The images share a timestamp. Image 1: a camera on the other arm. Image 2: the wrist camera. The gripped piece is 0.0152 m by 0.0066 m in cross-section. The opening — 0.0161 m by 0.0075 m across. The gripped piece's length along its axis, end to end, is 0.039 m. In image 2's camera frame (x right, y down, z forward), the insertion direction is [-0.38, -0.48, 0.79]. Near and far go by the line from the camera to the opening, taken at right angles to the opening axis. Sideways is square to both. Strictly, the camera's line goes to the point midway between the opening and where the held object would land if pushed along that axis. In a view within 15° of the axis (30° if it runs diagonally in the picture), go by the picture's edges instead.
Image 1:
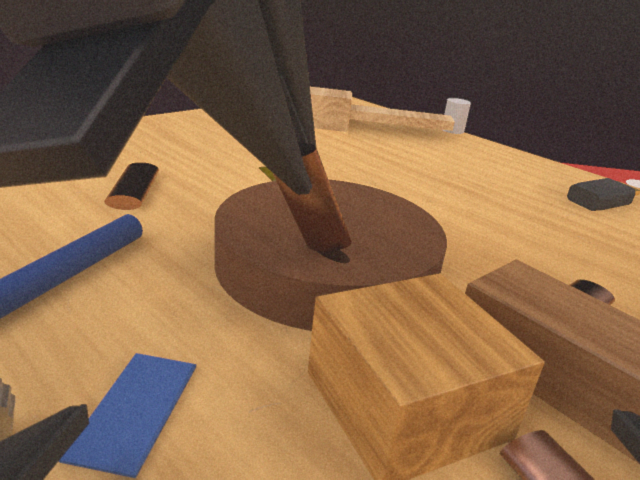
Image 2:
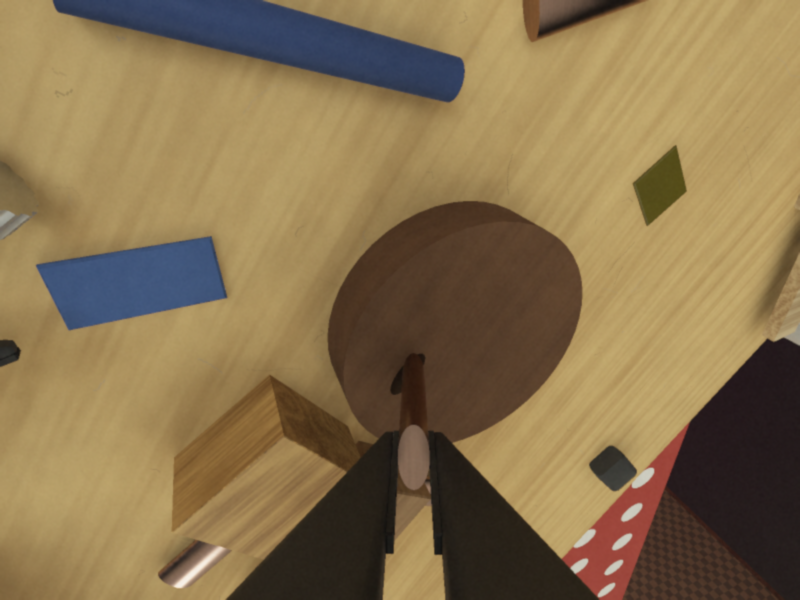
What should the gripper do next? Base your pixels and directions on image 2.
Tilt the gripped piece's tail end 13° to the right and 27° further from the camera, pivoting on its leading end. Turn it 34° clockwise, as seen from its tail end. Shift the gripped piece 1.0 mm to the left and 0.5 mm further from the camera. Then push it straight in.
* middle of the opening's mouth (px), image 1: (330, 252)
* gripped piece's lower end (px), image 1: (329, 243)
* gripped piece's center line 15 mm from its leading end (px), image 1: (315, 212)
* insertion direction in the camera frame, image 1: [-0.10, 0.88, 0.47]
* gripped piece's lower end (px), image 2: (413, 377)
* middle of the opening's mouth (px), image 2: (407, 374)
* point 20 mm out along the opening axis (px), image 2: (438, 422)
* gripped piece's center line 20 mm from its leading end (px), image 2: (413, 411)
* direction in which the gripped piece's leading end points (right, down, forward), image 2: [0.04, -0.24, 0.97]
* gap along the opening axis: 2.7 mm
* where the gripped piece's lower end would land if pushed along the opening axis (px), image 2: (409, 371)
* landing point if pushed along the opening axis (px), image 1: (328, 250)
